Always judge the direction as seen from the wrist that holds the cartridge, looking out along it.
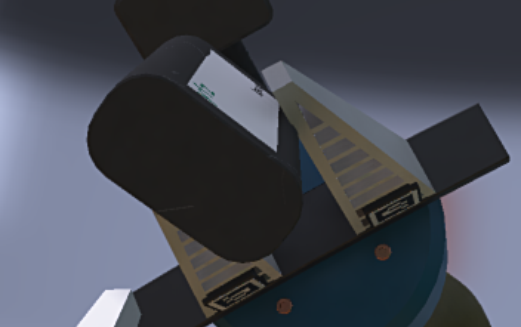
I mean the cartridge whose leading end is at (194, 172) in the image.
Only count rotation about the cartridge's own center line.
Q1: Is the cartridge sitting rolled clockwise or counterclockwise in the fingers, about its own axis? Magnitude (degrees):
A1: Clockwise, 24 degrees
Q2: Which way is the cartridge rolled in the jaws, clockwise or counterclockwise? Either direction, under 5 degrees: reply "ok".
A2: Clockwise
